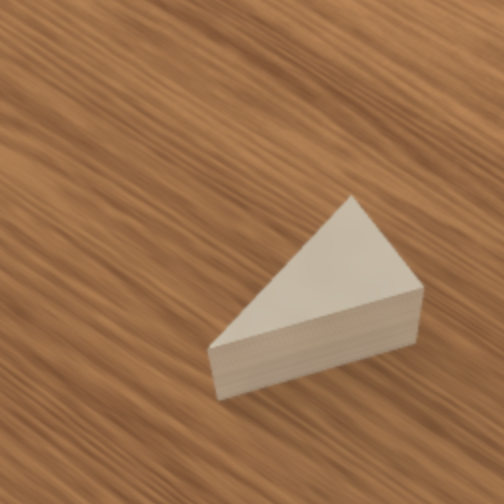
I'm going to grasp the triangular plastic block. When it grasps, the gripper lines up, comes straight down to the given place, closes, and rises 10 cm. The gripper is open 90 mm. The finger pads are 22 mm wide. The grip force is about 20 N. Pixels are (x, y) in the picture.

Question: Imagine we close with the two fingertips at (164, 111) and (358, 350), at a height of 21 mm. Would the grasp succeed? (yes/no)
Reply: yes
